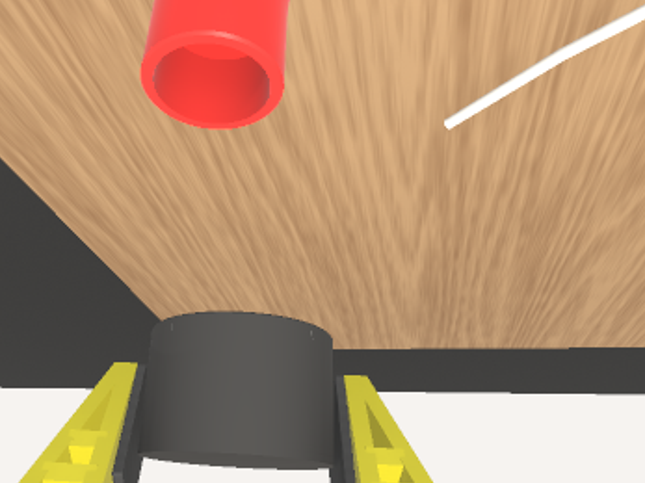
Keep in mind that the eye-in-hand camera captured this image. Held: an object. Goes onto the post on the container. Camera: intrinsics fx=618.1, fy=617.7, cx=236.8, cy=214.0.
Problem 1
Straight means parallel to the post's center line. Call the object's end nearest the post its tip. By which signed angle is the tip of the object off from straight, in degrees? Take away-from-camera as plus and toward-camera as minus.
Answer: -4.0°
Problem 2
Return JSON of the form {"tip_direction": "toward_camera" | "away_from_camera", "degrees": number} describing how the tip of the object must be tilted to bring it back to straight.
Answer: {"tip_direction": "away_from_camera", "degrees": 4.0}
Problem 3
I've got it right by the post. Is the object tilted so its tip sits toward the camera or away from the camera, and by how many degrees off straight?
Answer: Tip toward the camera, 4.0°
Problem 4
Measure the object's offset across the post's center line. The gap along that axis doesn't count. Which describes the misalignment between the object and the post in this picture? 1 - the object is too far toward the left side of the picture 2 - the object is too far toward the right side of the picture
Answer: 2
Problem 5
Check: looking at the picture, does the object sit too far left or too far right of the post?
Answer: Too far right
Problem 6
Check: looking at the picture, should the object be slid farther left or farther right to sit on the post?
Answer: Farther left
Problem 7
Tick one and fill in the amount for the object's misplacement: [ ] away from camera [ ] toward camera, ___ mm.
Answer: Away from camera, 14.9 mm
